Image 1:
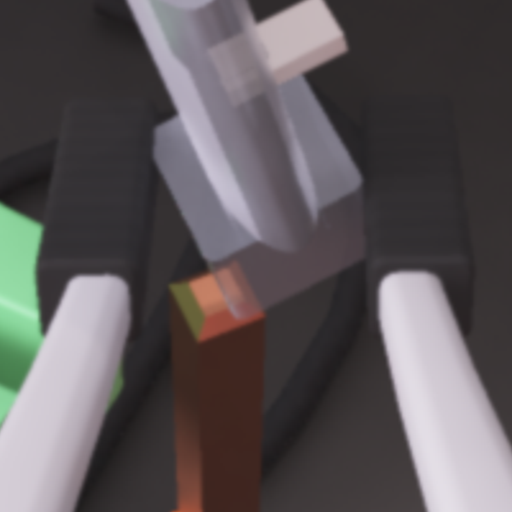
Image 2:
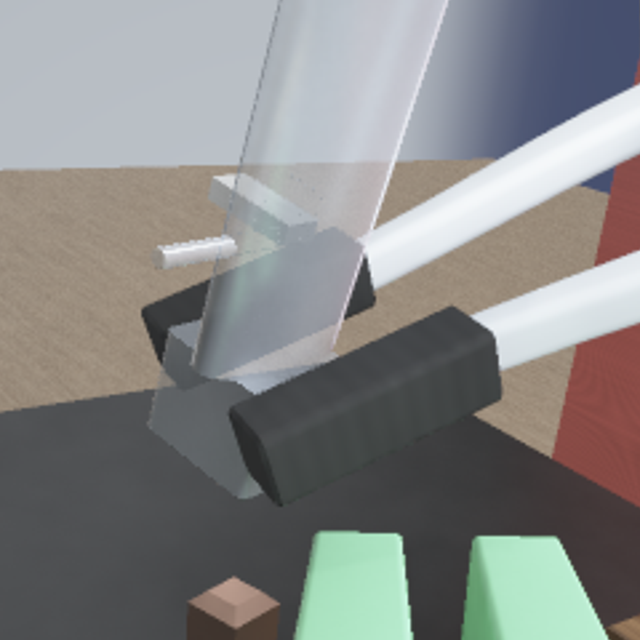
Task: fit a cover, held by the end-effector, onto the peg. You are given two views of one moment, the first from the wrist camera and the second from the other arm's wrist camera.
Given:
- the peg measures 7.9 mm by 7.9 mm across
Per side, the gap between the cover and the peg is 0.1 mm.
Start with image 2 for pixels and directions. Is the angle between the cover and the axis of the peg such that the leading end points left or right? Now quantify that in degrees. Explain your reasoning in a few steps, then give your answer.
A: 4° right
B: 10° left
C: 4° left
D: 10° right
Leading end at (239, 445)
30 mm back along its center line: (307, 210)
If it were straight, that would be at (255, 187)
The difference has a component of 52.3 px right
At about 9.61 px/mm, that's 52.3 / 9.61 = 5.4 mm
Its rear end leans asin(5.4 / 30) = 10° that way, so its leading end points left
So: B

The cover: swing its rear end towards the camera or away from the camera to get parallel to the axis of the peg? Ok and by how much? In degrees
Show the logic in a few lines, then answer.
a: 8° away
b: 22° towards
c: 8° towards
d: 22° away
If it were straight, the cover would be seen about 65° from end-on
It's seen about 57° from end-on
Its rear end leans 65 - 57 = 8° towards the camera, so its leading end points away from the camera
So: a

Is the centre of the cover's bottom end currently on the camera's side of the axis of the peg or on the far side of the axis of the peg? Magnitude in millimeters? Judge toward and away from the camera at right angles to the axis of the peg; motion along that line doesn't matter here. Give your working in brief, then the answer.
Image 2: leading end at (239, 445), peg at (234, 591)
Image 1: leading end at (277, 223), peg at (216, 292)
Let g be the gap along the axis, d the offset away from image 2's camera, and s the offset to the right in image 2
s ≈ -0.6 mm
In image 2 it looks 17.4 mm out along the axis: 0.84 g + 0.54 d = 17.4
In image 1 it looks 6.1 mm across the axis (right is positive): 0.9 d - 0.43 s = 6.1
Solving: g = 16.5 mm, d = 6.5 mm
So: 6.5 mm to the far side

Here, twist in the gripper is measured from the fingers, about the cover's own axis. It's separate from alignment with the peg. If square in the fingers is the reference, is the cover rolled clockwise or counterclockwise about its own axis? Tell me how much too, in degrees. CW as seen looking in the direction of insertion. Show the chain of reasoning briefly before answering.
Across its leading end, its midline runs from (193, 409) to (288, 482)
Square in the fingers, that would run from (217, 406) to (264, 487)
So it's rolled about 25° counterclockwise
So: 25° counterclockwise
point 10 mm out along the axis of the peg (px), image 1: (216, 240)
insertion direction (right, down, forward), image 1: [-0.03, 0.60, 0.80]
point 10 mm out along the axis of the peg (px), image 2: (239, 519)
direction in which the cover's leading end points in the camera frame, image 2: [-0.29, 0.76, 0.58]
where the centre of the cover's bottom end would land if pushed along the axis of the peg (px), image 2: (232, 563)
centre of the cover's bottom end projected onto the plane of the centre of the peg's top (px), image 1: (274, 309)
